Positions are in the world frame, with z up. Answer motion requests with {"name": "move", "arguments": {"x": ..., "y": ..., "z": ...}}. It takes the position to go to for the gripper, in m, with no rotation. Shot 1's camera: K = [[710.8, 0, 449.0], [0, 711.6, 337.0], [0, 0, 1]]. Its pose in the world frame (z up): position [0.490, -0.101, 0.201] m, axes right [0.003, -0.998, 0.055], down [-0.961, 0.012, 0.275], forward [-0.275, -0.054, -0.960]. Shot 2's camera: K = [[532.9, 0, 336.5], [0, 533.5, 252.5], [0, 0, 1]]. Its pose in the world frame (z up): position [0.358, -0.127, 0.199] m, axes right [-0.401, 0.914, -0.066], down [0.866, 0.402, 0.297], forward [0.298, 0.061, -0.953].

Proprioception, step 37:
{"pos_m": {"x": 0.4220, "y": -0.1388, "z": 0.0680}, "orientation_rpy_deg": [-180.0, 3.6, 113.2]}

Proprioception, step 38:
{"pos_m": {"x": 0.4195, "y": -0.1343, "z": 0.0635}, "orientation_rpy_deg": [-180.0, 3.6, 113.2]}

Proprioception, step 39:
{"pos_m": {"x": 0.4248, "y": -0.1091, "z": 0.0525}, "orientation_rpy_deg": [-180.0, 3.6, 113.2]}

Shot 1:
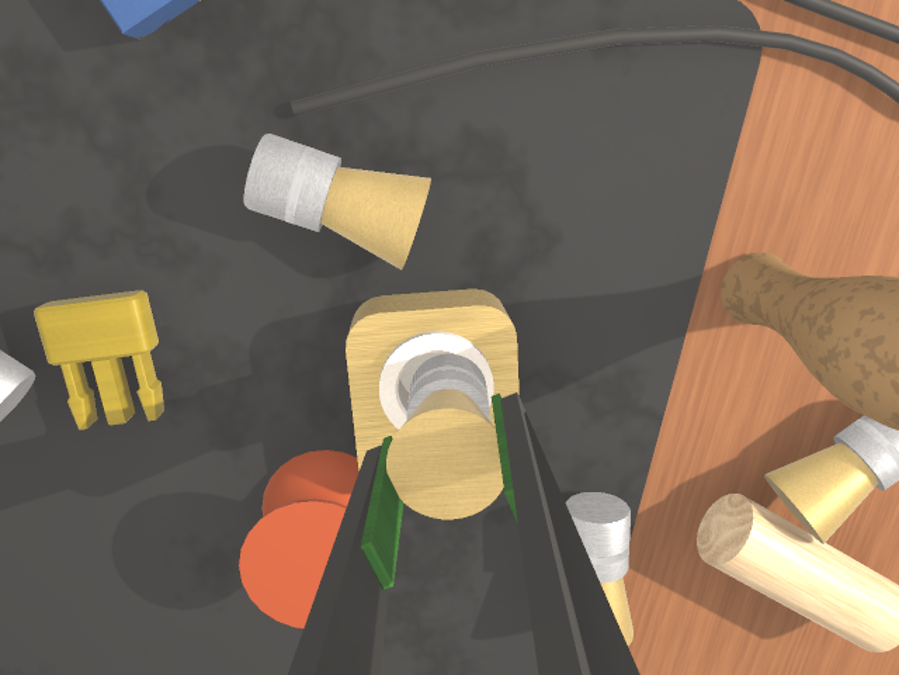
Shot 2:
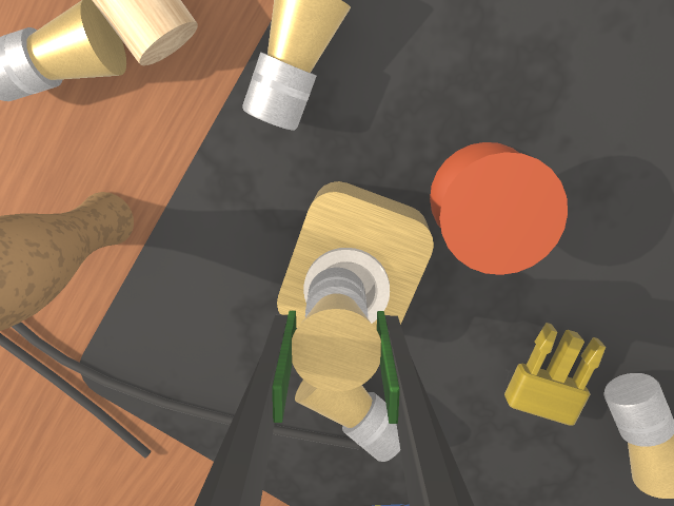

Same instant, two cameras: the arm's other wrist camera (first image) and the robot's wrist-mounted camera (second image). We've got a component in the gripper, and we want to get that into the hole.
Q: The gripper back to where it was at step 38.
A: {"name": "move", "arguments": {"x": 0.4195, "y": -0.1343, "z": 0.0635}}
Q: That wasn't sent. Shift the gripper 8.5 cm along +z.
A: {"name": "move", "arguments": {"x": 0.4248, "y": -0.1091, "z": 0.1375}}
